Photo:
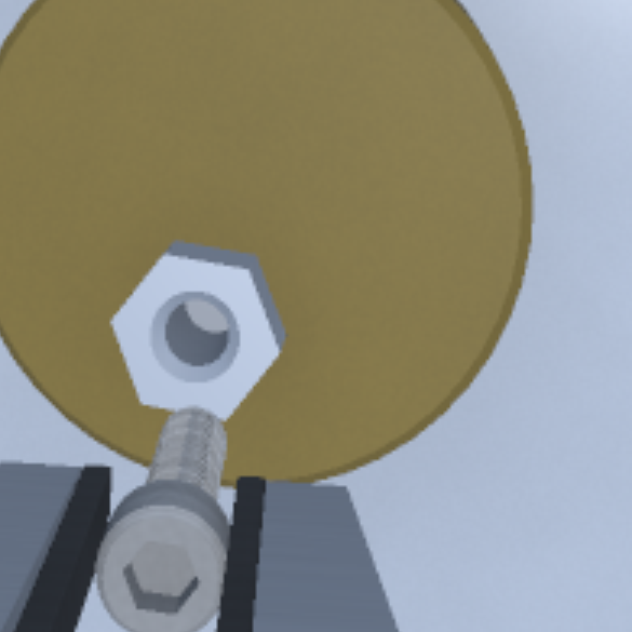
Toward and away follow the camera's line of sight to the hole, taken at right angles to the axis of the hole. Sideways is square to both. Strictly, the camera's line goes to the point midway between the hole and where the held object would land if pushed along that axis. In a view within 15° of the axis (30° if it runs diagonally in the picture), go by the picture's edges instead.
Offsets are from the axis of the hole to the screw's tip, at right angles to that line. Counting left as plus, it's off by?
-4.4 mm

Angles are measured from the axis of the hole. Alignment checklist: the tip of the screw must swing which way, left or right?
right
